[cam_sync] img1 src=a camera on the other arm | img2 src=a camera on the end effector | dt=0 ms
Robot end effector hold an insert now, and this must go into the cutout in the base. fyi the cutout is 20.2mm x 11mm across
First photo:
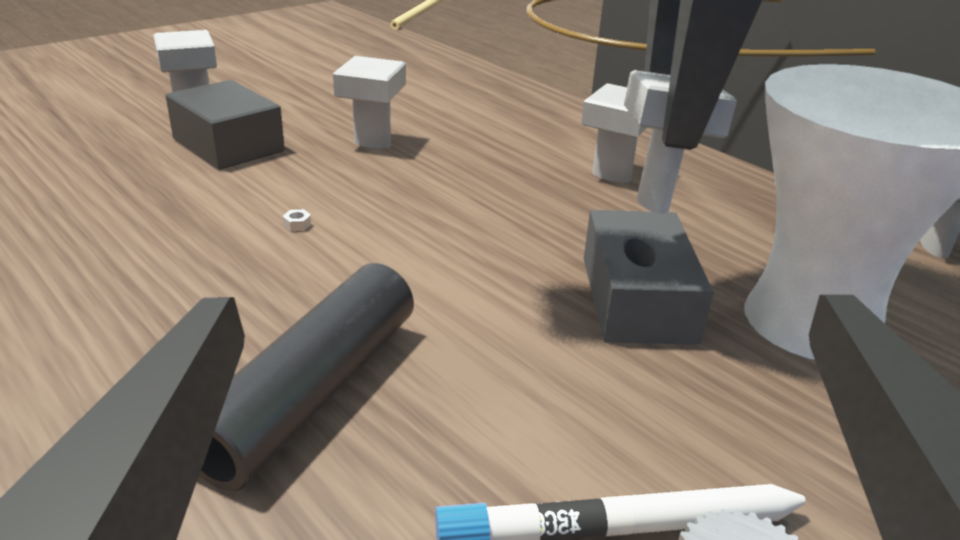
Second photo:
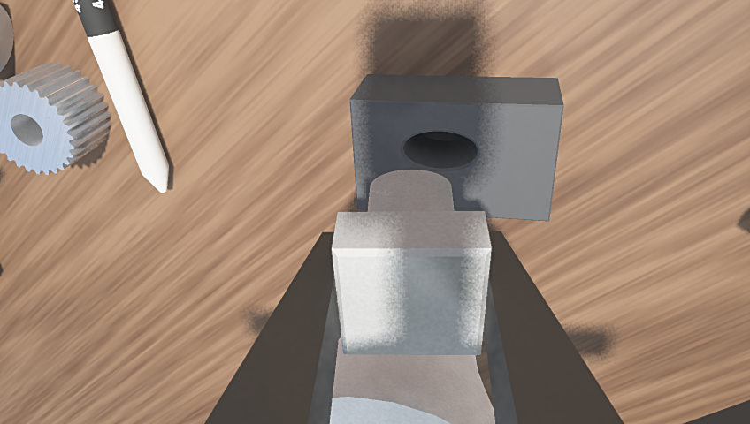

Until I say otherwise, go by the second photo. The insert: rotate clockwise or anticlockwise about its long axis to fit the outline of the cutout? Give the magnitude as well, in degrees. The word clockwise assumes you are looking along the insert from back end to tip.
1 degree anticlockwise
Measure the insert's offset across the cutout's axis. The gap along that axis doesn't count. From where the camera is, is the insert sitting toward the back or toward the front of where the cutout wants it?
back
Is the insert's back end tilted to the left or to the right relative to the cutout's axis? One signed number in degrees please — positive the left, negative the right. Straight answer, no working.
-10
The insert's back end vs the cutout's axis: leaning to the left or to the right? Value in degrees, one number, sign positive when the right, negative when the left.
10
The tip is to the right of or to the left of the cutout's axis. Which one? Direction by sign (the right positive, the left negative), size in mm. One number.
-4.6
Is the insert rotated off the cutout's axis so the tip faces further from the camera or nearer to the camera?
Nearer
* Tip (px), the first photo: [652, 203]
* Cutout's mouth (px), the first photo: [640, 250]
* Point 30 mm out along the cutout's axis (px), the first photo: [653, 174]
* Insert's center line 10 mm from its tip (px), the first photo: [659, 175]
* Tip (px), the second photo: [410, 187]
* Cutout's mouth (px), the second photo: [439, 151]
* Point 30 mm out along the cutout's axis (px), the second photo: [426, 205]
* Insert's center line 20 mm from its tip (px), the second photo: [410, 239]
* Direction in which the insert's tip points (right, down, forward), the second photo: [0.04, -0.59, 0.81]
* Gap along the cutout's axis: 21.5 mm
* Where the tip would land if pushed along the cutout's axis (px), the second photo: [422, 150]
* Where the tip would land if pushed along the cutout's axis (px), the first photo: [643, 258]
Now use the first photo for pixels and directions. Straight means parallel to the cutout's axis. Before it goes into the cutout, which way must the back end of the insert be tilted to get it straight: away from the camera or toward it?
The back end must be tilted 10° toward the camera.
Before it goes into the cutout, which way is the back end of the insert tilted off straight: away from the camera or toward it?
The back end is tilted 10° away from the camera.
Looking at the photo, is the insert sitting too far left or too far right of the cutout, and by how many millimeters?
Too far right, 1.5 mm
